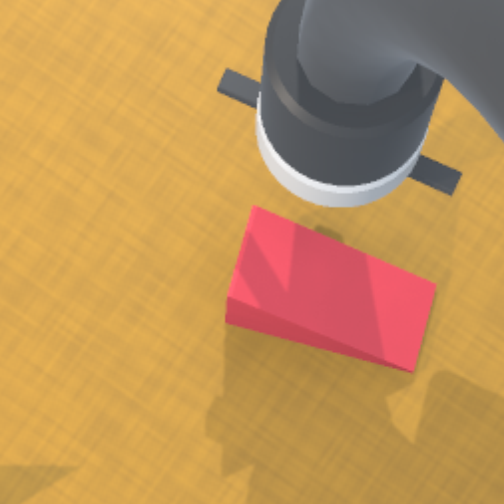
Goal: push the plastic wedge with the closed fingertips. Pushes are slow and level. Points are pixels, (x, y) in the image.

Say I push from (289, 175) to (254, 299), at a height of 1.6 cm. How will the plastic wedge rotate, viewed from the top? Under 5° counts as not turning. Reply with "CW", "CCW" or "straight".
CCW

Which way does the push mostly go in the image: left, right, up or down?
down
